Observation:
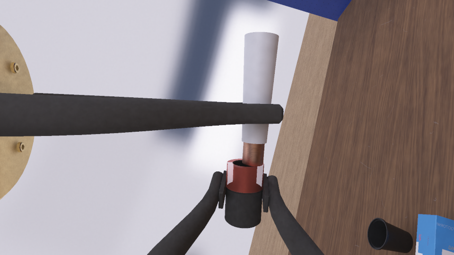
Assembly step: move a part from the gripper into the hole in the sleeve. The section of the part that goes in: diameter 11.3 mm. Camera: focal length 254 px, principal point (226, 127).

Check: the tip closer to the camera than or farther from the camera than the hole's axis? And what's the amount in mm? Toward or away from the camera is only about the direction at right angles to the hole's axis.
Closer, 0.9 mm
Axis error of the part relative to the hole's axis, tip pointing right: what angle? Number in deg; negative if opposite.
-1.0
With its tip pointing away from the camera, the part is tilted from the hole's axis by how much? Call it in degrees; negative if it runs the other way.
-0.2
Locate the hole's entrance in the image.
(245, 163)
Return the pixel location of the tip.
(252, 163)
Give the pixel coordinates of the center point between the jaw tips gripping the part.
(271, 112)
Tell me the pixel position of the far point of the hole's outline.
(245, 160)
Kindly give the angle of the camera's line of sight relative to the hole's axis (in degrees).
75.5 degrees
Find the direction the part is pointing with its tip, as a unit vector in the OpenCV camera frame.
[-0.06, 0.99, 0.12]
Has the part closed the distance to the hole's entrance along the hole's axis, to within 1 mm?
Yes
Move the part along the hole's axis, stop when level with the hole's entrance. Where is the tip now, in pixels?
(252, 164)
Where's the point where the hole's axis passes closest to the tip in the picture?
(245, 162)
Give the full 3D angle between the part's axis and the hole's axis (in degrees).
1.0 degrees
